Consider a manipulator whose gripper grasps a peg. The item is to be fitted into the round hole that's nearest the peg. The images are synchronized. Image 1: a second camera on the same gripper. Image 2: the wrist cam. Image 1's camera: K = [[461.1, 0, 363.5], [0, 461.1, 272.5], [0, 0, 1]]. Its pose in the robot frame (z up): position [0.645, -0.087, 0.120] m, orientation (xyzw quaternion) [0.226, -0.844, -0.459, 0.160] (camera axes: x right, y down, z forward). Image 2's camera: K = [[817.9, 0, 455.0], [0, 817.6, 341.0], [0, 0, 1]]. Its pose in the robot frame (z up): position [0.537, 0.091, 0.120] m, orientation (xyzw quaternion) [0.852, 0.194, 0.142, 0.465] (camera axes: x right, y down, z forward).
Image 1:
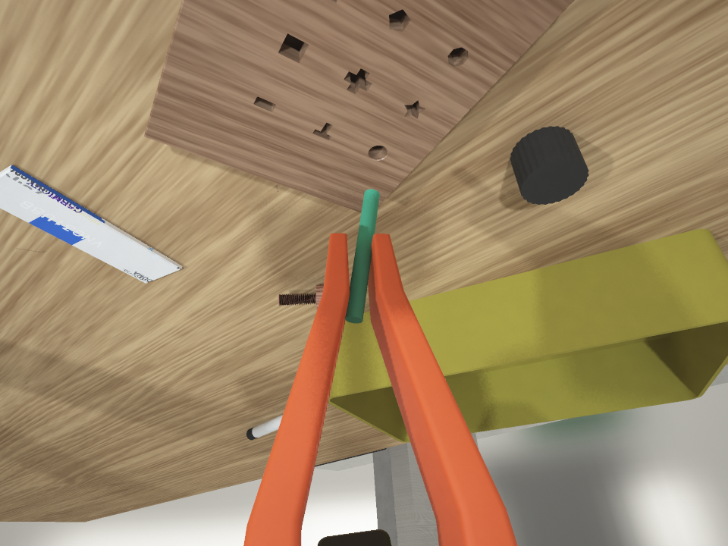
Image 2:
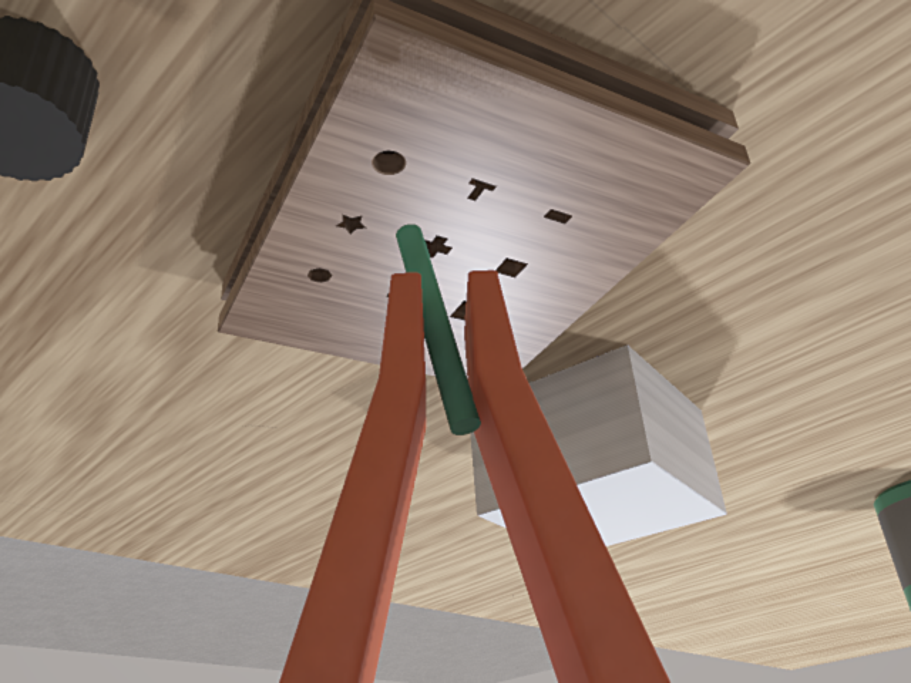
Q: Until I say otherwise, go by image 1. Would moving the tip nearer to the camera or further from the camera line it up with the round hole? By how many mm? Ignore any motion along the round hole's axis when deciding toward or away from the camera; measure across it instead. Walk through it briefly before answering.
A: Image 1: tip at (372, 194), round hole at (378, 153)
Image 2: tip at (408, 233), round hole at (388, 163)
Let g be the gap along the axis, d the offset away from image 1's camera, and s the offset to the right in image 1
s ≈ -3.0 mm
In image 1 it looks 11.1 mm out along the axis: 0.69 g + 0.72 d + 0.01 s = 11.1
In image 2 it looks 11.7 mm out along the axis: 0.71 g - 0.68 d + 0.15 s = 11.7
Solving: g = 16.6 mm, d = -0.5 mm
Answer: 0.5 mm further
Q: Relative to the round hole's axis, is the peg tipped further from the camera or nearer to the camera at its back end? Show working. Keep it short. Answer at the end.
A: If it were straight, the peg would be seen about 49° from end-on
It's seen about 53° from end-on
Its back end leans 53 - 49 = 4° further from the camera, so its tip points nearer to the camera
Answer: further
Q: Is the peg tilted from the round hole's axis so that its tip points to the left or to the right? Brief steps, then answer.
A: Tip at (372, 194)
30 mm back along its center line: (358, 287)
If it were straight, that would be at (380, 283)
The difference has a component of 22.5 px to the left
At about 3.92 px/mm, that's 22.5 / 3.92 = 5.7 mm
Its back end leans asin(5.7 / 30) = 11° that way, so its tip points to the right
Answer: right
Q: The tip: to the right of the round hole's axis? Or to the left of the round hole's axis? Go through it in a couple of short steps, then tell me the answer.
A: Tip at (372, 194), round hole at (378, 153)
Gap along the axis ≈ 16.5 mm
Pushed straight in, it lands at (368, 153)
Its miss has a component of 9.8 px to the left
Scale that way ≈ 3.27 px/mm
Offset = 9.8 / 3.27 = 3.0 mm
Answer: left
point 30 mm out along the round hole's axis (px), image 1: (386, 231)
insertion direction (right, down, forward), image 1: [-0.06, -0.85, 0.53]
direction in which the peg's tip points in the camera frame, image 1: [0.12, -0.88, 0.46]
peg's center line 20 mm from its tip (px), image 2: (435, 323)
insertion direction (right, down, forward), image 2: [-0.06, -0.85, 0.53]
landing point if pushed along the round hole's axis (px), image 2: (405, 162)
